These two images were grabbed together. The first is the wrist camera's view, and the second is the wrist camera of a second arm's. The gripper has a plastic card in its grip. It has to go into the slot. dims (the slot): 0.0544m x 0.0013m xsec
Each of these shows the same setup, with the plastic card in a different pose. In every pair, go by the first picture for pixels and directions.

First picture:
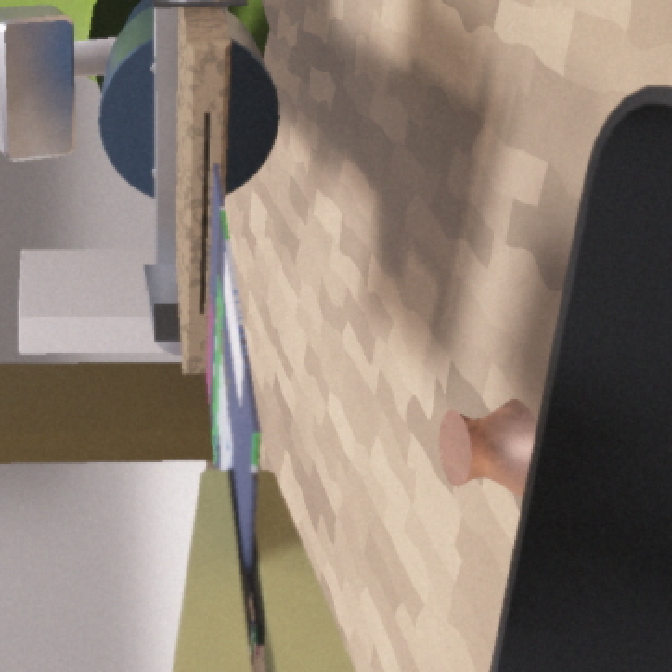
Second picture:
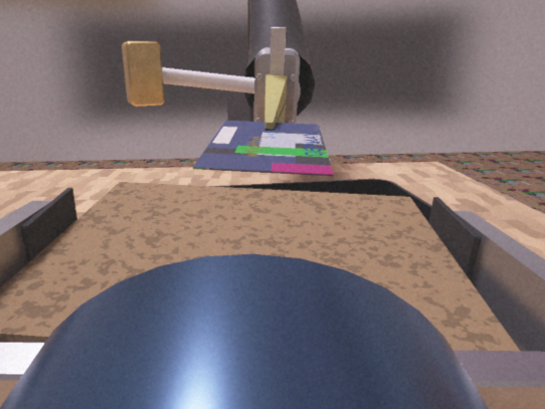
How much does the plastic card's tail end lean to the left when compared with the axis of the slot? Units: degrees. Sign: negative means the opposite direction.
0

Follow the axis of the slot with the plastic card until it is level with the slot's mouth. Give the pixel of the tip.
(205, 219)

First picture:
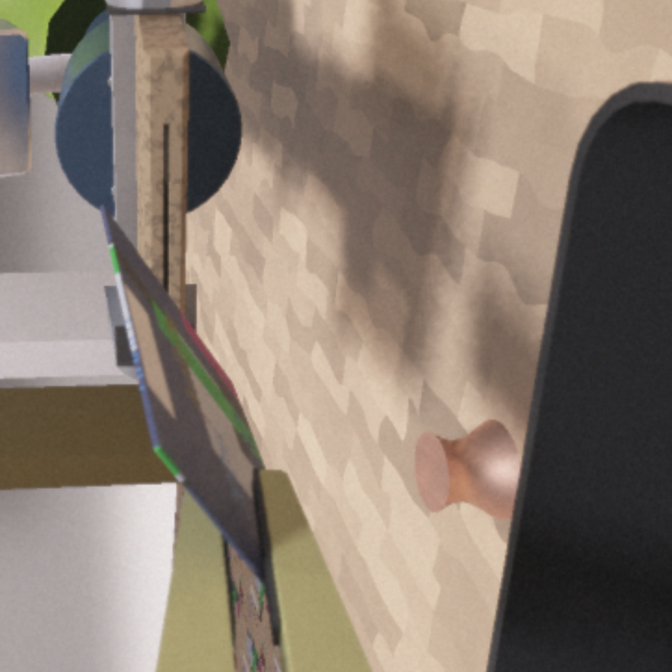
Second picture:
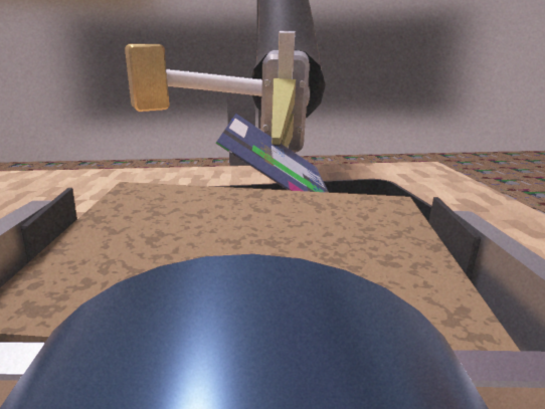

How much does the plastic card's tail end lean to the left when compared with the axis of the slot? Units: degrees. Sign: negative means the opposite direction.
-5

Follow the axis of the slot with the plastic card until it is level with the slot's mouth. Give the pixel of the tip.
(165, 265)

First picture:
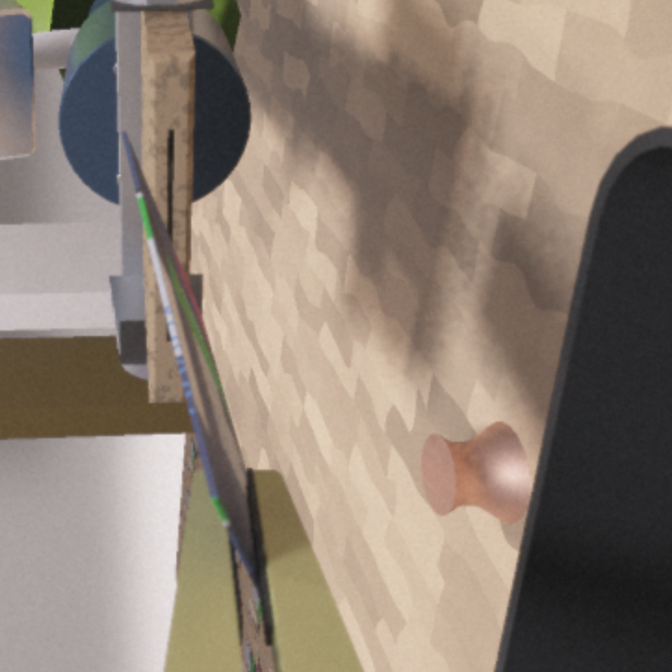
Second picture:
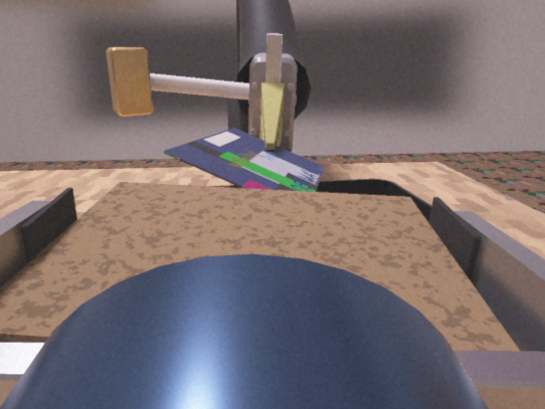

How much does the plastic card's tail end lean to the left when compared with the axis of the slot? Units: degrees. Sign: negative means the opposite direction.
-6

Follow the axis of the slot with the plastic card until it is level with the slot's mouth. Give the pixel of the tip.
(163, 208)
